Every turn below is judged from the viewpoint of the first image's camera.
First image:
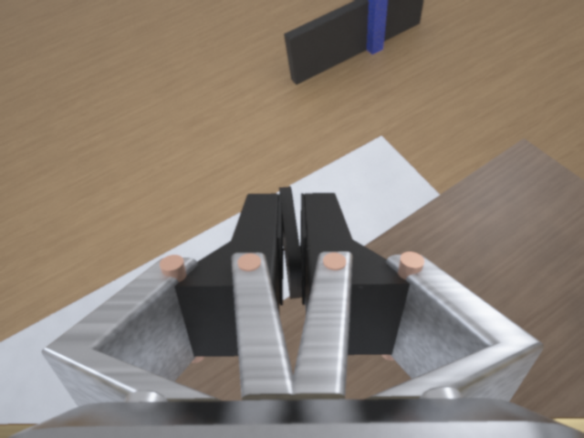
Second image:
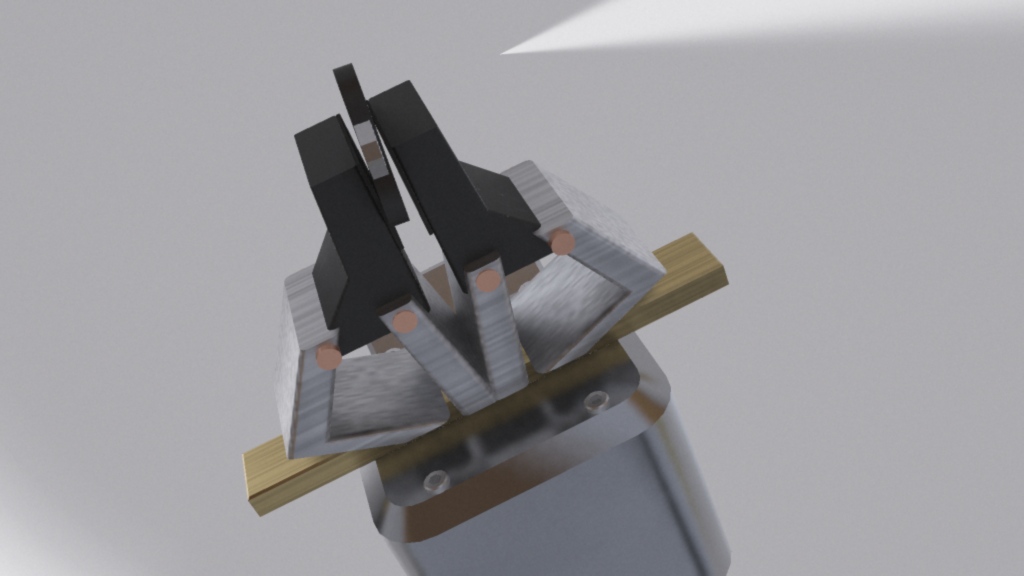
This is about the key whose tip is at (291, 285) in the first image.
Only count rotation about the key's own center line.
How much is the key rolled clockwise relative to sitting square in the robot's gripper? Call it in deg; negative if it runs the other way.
-6

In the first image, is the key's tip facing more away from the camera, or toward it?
away

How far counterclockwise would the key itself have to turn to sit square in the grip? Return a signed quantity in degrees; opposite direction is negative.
-6
